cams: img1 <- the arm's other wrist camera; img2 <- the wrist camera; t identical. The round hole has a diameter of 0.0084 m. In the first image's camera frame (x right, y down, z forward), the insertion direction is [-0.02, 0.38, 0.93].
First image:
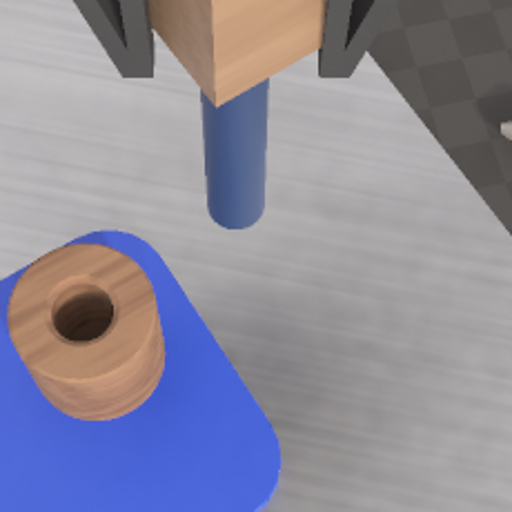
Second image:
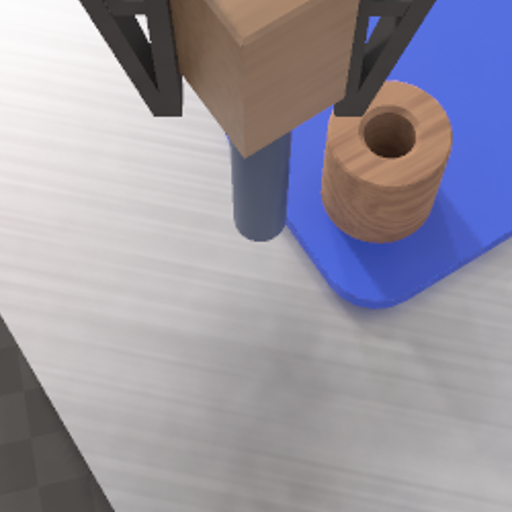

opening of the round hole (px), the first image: (81, 310)
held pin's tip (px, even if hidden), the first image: (235, 205)
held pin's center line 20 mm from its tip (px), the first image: (235, 129)
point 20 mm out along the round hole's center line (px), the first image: (60, 252)
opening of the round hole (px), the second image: (390, 132)
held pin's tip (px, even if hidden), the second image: (260, 218)
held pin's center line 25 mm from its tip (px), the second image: (260, 143)
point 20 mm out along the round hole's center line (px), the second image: (406, 59)
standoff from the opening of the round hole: 0.3 mm
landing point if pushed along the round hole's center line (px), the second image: (260, 219)
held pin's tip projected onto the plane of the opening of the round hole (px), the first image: (235, 206)
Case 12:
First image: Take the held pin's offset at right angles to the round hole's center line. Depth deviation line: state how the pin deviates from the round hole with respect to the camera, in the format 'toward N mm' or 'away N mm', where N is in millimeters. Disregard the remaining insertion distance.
away 11.5 mm
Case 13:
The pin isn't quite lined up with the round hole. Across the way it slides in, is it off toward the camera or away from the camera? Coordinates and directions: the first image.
away
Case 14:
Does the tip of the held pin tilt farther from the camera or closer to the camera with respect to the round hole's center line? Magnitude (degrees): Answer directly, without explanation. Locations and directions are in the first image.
3° closer
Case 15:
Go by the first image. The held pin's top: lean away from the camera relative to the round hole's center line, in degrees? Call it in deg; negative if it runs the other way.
3
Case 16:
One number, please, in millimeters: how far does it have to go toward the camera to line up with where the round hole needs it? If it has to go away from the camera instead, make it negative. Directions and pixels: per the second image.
-17.9 mm
